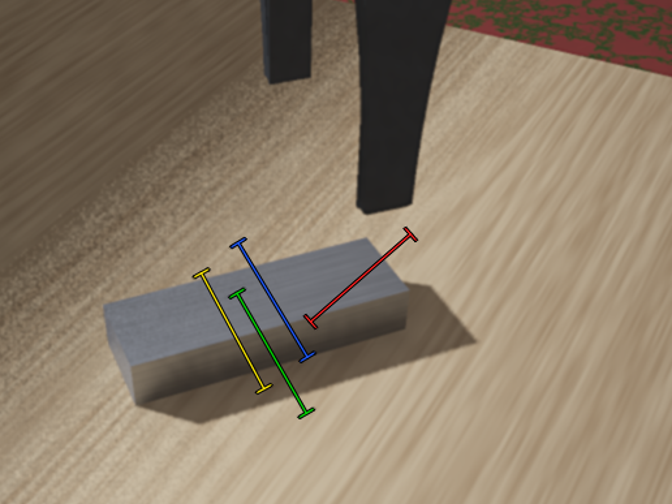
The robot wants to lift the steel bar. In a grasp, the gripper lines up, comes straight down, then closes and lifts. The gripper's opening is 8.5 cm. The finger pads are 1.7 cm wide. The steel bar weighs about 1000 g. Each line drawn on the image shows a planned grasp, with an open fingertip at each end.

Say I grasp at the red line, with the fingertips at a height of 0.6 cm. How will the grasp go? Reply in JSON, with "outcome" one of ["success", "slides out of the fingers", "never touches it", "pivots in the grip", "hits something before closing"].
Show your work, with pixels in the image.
Open fingertips: (310, 321) and (410, 234)
Way in: a finger hits the steel bar at (323, 302).
Answer: {"outcome": "hits something before closing"}
